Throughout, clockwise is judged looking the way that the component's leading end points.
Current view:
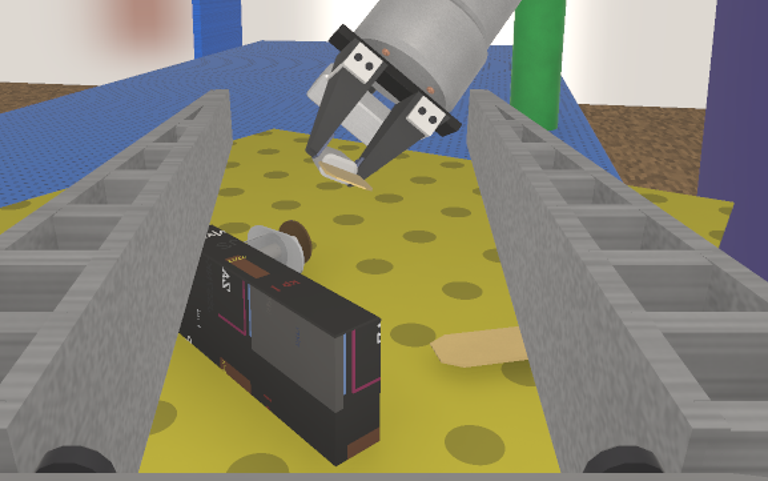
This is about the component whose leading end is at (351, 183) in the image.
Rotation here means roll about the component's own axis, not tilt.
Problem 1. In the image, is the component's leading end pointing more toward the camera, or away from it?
Toward
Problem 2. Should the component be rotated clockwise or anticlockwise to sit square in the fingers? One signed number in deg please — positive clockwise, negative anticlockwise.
-18.3
